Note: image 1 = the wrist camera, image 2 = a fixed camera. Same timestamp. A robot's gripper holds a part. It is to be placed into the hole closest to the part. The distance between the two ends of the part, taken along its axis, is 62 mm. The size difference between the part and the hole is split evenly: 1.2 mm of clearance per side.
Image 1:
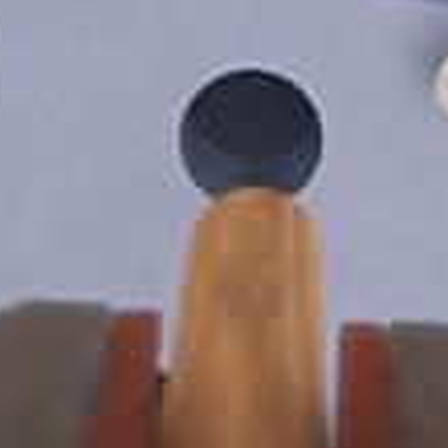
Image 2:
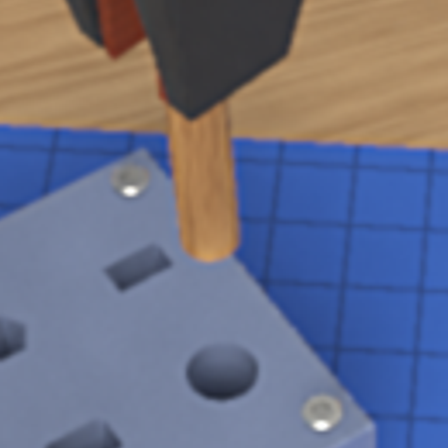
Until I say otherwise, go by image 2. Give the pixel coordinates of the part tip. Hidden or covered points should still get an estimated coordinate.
(210, 241)
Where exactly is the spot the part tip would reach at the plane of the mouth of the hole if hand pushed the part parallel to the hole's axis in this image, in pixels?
(224, 375)
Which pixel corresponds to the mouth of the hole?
(222, 371)
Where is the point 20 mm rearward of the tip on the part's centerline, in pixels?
(200, 143)
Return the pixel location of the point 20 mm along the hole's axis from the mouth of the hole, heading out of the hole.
(213, 286)
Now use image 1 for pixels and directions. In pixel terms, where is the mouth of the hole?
(250, 140)
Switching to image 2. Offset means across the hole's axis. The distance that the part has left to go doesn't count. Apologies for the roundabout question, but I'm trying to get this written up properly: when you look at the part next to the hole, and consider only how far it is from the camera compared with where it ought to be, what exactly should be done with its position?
Move it farther from the camera
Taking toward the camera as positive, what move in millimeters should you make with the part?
-0.8 mm
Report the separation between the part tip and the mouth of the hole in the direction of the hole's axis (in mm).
30.8 mm
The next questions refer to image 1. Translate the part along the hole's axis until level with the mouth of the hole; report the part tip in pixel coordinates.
(260, 145)
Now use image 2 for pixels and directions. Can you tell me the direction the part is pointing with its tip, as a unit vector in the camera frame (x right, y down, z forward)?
[-0.04, 0.55, 0.83]
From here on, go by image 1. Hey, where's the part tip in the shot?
(254, 249)
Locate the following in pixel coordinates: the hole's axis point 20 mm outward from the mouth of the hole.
(246, 203)
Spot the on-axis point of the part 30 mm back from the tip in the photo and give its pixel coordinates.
(246, 401)
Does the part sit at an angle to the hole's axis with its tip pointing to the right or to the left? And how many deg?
0°
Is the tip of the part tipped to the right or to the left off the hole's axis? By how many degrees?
0°
